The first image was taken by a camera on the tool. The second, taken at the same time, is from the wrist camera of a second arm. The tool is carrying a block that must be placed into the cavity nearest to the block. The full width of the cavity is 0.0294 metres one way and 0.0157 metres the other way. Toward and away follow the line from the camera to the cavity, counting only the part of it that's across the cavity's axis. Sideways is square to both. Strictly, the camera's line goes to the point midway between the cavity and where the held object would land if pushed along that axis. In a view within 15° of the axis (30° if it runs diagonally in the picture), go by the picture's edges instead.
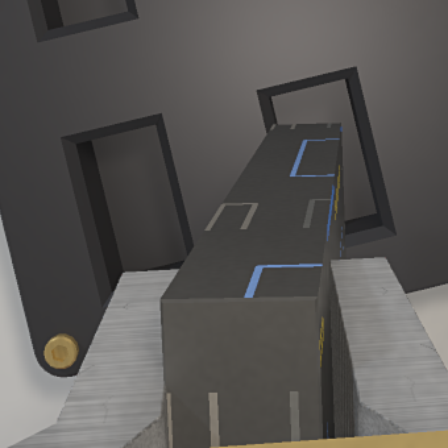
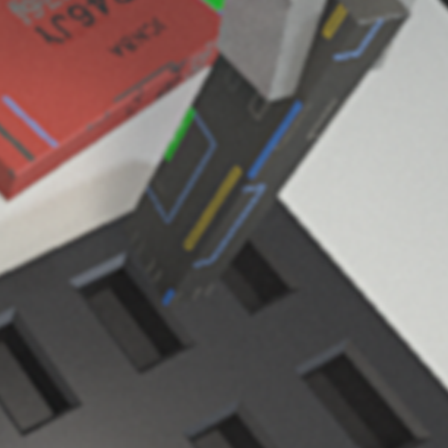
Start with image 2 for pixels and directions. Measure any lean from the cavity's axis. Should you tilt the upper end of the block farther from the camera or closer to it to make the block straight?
closer

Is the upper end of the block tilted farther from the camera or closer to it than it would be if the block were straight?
farther

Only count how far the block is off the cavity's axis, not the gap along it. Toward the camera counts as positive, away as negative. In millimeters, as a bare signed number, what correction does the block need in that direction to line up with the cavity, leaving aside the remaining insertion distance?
4.9

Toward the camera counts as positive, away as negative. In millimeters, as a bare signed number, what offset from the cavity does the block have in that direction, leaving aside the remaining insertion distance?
-4.9

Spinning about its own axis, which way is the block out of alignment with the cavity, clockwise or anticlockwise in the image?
It's out clockwise.

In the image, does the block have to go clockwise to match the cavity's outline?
No.
